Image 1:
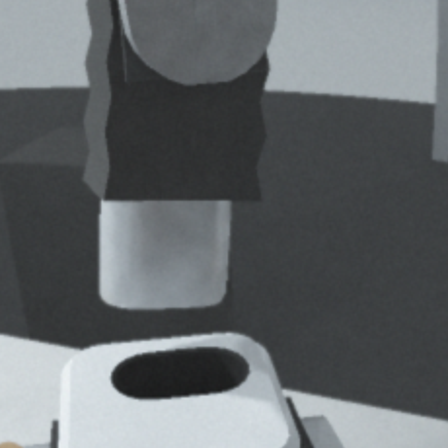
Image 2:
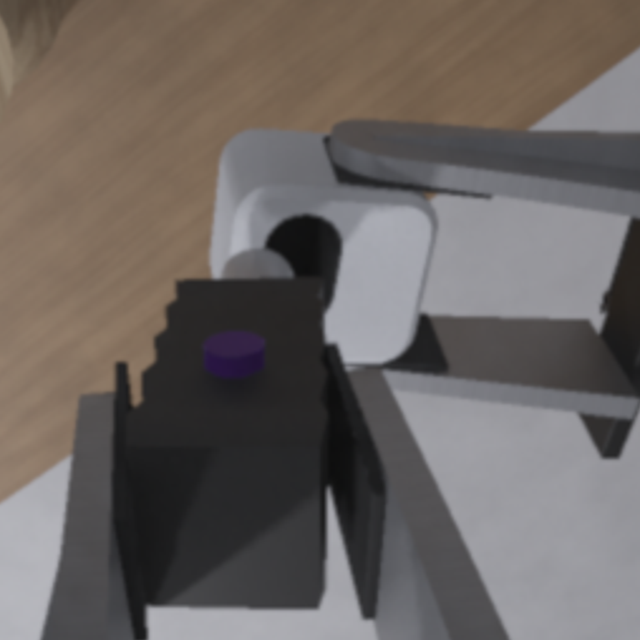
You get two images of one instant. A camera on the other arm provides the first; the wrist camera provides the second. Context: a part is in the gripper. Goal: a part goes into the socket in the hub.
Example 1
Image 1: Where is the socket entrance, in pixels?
[180, 372]
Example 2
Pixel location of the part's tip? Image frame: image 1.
[162, 297]
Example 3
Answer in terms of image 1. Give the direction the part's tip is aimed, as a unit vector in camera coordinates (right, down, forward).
[-0.03, 0.92, 0.39]
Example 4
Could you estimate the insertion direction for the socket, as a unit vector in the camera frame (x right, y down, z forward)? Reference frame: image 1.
[0.07, 0.83, 0.56]
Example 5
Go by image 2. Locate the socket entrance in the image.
[299, 272]
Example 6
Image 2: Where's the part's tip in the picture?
[258, 305]
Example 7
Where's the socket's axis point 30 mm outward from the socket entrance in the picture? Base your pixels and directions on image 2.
[327, 356]
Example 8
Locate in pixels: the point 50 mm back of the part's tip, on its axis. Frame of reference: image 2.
[239, 445]
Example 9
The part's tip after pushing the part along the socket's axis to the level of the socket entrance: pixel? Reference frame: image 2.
[251, 277]
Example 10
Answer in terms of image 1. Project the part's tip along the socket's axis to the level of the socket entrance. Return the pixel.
[166, 345]
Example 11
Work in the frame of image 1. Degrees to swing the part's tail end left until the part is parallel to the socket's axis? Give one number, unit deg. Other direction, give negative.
5.8
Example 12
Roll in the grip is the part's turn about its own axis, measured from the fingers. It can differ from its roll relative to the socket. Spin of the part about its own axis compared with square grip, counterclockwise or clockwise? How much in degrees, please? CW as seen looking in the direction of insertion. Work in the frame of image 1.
clockwise, 0.7°
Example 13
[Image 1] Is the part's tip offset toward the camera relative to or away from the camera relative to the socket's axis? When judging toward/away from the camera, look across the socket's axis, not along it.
away
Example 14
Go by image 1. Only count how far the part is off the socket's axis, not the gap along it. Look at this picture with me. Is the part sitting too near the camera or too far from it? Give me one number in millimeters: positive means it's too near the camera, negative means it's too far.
-9.2 mm
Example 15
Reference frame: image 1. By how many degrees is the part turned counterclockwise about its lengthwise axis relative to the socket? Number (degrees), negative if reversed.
8.7
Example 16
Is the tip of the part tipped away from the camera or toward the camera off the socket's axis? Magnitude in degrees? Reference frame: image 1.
toward, 11.0°
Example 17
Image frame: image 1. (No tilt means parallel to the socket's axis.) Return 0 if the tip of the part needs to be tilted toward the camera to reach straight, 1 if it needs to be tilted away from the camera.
1
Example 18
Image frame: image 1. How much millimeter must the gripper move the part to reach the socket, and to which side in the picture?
2.3 mm to the right
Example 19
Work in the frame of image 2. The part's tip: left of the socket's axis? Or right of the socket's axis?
left
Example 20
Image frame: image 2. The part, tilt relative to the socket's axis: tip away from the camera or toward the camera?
away
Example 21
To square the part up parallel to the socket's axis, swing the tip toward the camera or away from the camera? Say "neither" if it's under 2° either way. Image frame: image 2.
toward
